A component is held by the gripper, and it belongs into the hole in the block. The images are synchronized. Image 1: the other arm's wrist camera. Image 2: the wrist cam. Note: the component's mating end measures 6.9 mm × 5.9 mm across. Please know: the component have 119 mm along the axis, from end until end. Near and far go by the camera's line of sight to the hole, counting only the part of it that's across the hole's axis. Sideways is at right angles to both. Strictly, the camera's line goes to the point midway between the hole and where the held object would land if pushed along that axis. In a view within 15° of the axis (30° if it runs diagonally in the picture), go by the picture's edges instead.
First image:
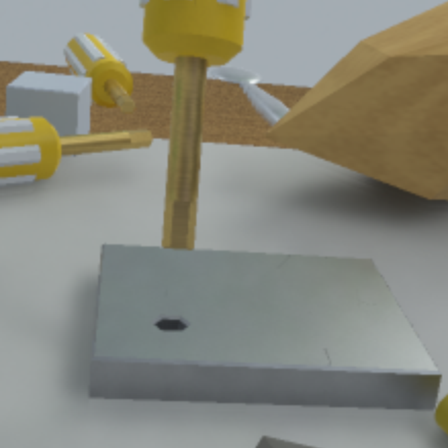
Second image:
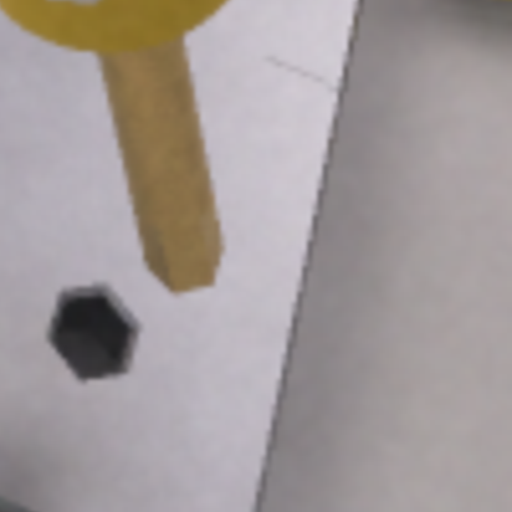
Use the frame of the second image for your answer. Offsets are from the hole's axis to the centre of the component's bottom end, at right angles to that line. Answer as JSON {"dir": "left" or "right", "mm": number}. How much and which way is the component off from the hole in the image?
{"dir": "right", "mm": 4}
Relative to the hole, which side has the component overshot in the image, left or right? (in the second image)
Right
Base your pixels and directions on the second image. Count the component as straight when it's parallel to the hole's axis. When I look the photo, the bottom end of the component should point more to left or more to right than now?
left
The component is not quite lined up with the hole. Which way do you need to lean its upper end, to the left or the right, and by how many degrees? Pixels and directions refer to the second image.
To the right, 20.6°
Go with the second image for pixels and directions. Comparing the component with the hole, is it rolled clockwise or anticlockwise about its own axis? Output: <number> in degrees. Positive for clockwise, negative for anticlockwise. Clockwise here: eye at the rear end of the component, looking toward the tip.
2.0
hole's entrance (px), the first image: x=171, y=322
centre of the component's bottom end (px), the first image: x=177, y=249
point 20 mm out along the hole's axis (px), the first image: x=177, y=239
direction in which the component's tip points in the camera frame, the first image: [-0.07, 1.00, 0.01]
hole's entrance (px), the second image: x=94, y=331
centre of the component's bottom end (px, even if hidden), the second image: x=185, y=259
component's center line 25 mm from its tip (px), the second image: x=147, y=78
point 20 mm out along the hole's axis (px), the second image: x=140, y=234
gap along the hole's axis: 19 mm
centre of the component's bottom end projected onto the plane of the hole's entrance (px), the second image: x=137, y=351
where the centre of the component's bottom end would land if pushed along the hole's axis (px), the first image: x=171, y=331
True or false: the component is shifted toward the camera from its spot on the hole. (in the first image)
True
